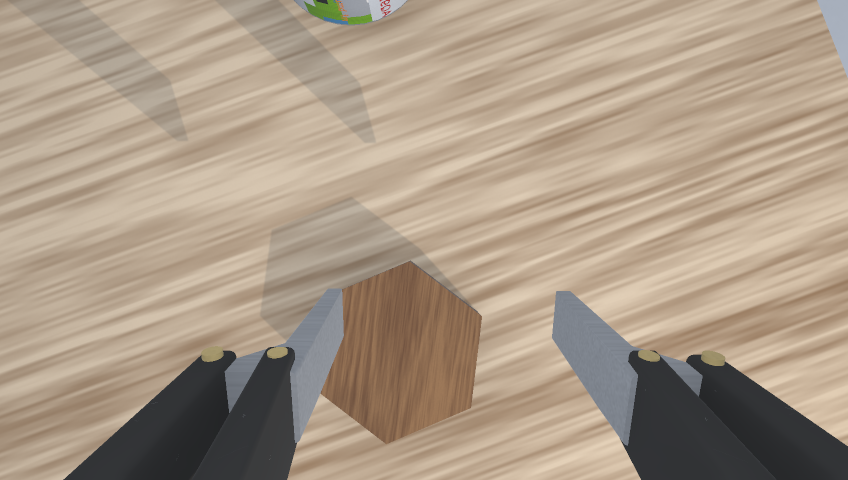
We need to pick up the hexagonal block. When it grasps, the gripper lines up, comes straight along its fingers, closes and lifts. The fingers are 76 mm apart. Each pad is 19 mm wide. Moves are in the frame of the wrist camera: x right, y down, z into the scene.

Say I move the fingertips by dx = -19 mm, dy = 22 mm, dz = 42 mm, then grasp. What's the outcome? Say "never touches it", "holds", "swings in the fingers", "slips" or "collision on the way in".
holds

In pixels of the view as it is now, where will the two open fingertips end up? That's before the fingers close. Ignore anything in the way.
(318, 345) and (483, 346)

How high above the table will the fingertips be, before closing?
7 mm

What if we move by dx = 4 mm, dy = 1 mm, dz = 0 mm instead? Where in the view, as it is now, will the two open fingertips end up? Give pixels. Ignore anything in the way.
(353, 314) and (564, 316)

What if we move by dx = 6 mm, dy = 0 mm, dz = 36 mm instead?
(372, 298) and (543, 300)

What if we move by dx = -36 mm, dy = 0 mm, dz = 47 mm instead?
(285, 294) and (446, 296)

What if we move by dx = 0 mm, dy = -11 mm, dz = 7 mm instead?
(346, 281) and (548, 283)
